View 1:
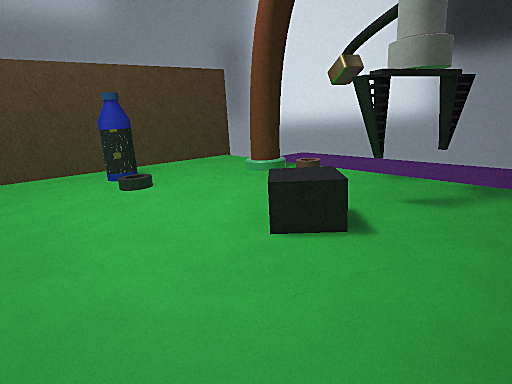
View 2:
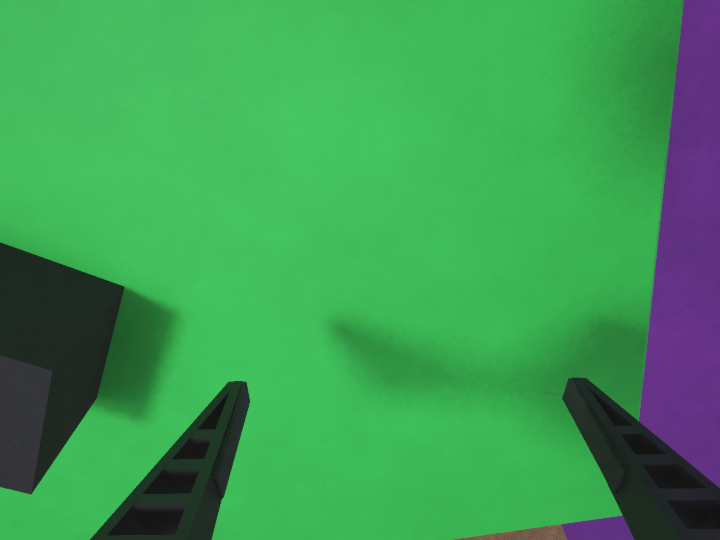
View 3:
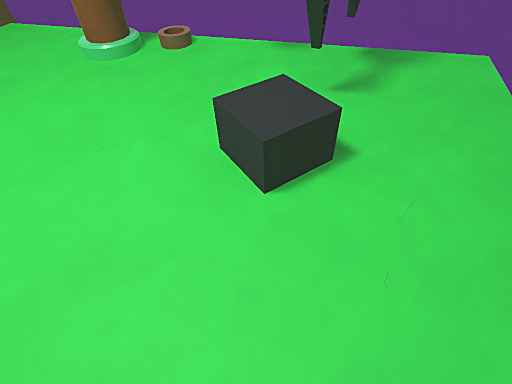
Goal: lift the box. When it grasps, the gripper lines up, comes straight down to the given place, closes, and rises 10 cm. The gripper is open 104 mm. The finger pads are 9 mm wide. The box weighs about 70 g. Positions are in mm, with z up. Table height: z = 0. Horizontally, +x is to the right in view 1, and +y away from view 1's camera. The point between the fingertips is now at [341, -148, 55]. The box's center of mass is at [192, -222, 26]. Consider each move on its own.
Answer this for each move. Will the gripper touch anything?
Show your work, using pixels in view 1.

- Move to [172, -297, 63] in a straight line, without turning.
Path of the gripper's tip: [412, 153] to [292, 177]
Height above the table: 55 mm to 63 mm
Nothing is in the way.
Answer: No.

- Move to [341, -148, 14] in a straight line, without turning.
Path of the gripper's tip: [412, 153] to [410, 184]
Height above the table: 55 mm to 14 mm
Nothing is in the way.
Answer: No.

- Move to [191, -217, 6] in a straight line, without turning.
Path of the gripper's tip: [412, 153] to [302, 213]
Height above the table: 55 mm to 6 mm
After 58 mm, a finger hits the box at [333, 166].
Answer: Yes.

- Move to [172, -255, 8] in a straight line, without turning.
Path of the gripper's tip: [412, 153] to [288, 224]
Height above the table: 55 mm to 8 mm
After 63 mm, a finger hits the box at [335, 167].
Answer: Yes.

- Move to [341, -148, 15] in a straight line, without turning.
Path of the gripper's tip: [412, 153] to [410, 184]
Height above the table: 55 mm to 15 mm
Nothing is in the way.
Answer: No.
